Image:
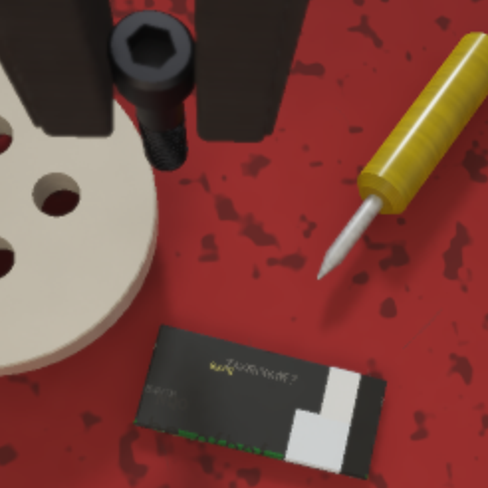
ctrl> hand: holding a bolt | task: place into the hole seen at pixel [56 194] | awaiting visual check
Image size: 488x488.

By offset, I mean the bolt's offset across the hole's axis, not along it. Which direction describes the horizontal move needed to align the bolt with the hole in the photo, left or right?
Left
